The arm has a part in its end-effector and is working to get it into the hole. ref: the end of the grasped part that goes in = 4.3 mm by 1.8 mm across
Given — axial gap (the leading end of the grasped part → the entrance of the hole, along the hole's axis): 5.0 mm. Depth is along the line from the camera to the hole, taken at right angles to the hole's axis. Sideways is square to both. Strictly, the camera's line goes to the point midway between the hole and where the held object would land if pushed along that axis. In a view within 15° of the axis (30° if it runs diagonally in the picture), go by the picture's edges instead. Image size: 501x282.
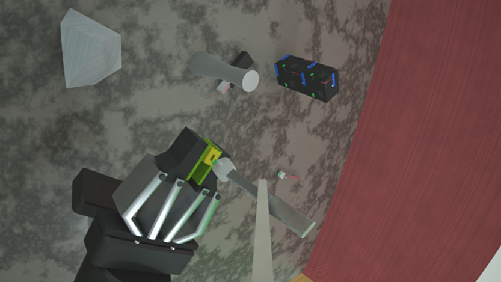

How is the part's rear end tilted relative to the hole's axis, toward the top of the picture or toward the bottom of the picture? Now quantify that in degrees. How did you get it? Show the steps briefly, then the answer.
Tip at [213, 161]
50 mm back along its center line: [264, 198]
If it were straight, that would be at [264, 198]
The difference has a component of 0.0 px toward the top of the picture
At about 1.8 px/mm, that's 0.0 / 1.8 = 0.0 mm
Its rear end leans asin(0.0 / 50) = 0° that way
Answer: 0 degrees
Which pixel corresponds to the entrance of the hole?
[212, 157]
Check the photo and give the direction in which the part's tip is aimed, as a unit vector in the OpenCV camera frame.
[-0.67, -0.40, 0.63]
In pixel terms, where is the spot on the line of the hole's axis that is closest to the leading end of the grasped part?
[216, 160]
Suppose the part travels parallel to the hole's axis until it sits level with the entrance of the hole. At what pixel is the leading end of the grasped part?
[209, 158]
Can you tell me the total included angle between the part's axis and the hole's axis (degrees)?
0
